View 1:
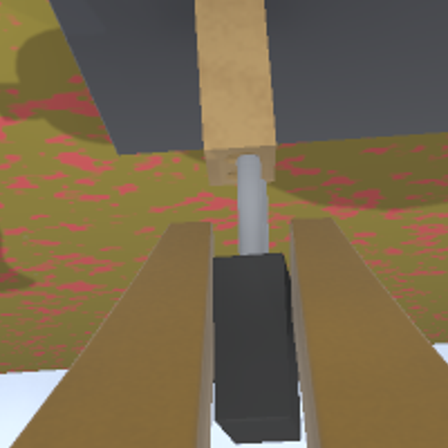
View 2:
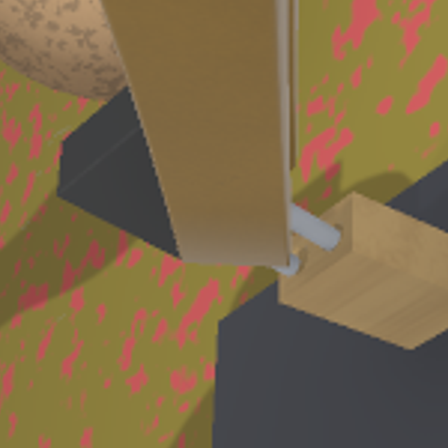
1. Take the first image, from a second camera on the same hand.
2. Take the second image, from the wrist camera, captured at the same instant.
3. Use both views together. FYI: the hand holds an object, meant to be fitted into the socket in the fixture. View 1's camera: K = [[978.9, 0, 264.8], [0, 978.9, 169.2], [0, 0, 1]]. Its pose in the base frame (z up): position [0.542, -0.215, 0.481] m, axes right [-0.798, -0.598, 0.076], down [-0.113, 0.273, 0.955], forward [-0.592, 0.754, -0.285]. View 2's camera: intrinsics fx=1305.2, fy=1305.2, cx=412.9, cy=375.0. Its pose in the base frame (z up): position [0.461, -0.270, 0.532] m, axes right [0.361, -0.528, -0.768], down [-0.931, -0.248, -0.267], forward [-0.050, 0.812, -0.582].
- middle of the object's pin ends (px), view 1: (252, 171)
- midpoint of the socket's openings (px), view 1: (241, 166)
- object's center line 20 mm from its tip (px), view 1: (256, 311)
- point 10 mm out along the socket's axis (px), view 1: (246, 236)
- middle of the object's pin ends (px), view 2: (311, 253)
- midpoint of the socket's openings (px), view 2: (315, 247)
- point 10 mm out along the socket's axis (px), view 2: (255, 224)
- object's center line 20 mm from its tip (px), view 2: (198, 189)
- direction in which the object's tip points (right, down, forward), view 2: [0.68, 0.35, 0.65]
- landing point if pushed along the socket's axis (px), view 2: (317, 255)
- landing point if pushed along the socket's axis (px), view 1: (251, 165)
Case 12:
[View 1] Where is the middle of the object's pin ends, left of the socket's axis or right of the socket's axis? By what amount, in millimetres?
1.5 mm right
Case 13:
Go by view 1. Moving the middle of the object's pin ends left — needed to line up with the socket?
yes
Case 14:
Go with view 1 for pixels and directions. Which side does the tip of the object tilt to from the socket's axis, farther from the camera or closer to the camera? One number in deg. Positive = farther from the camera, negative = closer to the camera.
7.7
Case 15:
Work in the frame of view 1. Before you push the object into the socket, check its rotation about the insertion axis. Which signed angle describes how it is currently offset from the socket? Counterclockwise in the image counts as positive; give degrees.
+6.3°
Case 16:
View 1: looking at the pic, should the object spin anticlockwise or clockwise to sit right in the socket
clockwise
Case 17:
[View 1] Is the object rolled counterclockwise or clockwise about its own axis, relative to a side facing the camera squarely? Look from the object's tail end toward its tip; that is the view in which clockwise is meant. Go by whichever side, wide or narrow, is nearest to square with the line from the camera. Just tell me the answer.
counterclockwise
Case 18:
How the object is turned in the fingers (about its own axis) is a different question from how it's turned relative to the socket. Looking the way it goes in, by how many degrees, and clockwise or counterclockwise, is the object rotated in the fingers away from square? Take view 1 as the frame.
It's rotated 6.3° counterclockwise away from square.
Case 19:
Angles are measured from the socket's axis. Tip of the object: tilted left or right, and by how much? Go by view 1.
Right by 2.3°
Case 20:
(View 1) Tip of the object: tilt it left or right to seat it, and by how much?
Left by 2.3°
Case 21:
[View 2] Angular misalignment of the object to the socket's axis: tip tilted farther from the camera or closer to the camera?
farther
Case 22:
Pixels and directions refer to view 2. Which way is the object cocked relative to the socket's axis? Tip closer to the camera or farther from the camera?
farther
